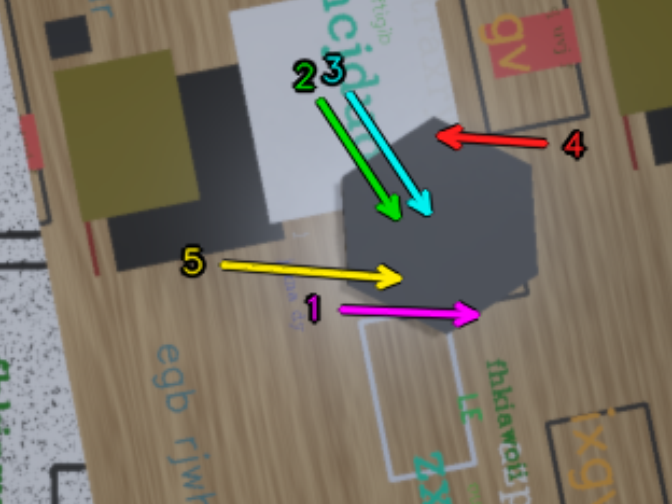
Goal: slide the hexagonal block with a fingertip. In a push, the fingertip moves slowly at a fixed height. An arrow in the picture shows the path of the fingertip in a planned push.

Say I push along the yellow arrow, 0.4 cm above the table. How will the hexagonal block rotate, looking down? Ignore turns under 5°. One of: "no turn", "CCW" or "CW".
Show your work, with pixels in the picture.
The push goes from (223, 264) to (397, 278).
In the picture, it goes mostly right.
The center of mass is at (436, 226).
The push's line passes below the center of mass.
Pushing right, below the center of mass, turns it counterclockwise.
Answer: CCW
